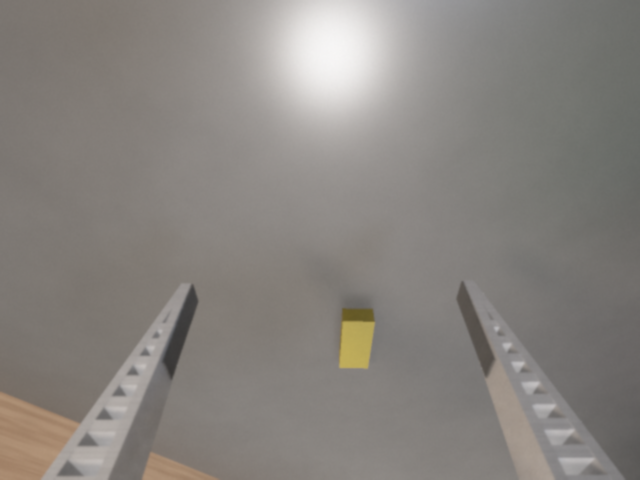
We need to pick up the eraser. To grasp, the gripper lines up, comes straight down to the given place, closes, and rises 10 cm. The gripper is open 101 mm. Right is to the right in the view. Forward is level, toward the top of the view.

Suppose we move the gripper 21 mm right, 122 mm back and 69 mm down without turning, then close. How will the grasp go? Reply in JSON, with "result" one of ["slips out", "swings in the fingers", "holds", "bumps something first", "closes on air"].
{"result": "holds"}

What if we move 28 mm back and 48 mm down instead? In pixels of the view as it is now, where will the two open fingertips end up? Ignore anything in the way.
(230, 262) and (421, 260)

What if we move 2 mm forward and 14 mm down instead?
(204, 264) and (449, 261)
